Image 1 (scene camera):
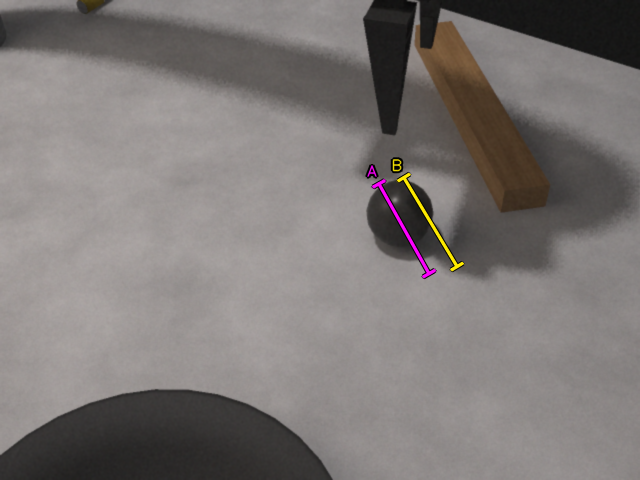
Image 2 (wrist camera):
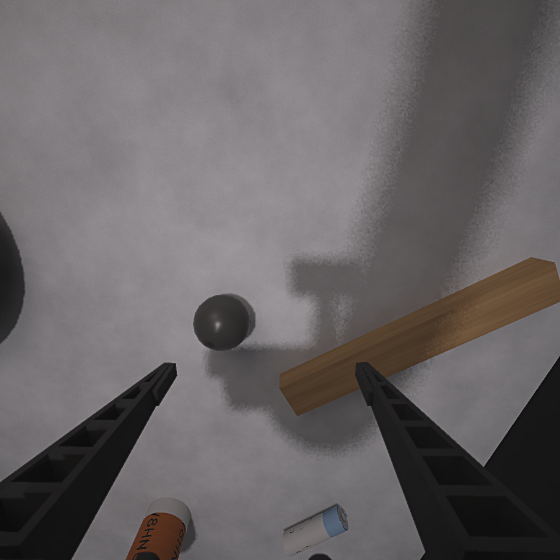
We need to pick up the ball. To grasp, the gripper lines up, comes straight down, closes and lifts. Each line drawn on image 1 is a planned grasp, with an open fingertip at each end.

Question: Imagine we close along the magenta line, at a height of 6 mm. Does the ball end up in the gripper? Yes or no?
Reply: Yes

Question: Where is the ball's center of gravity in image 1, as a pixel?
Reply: (399, 213)
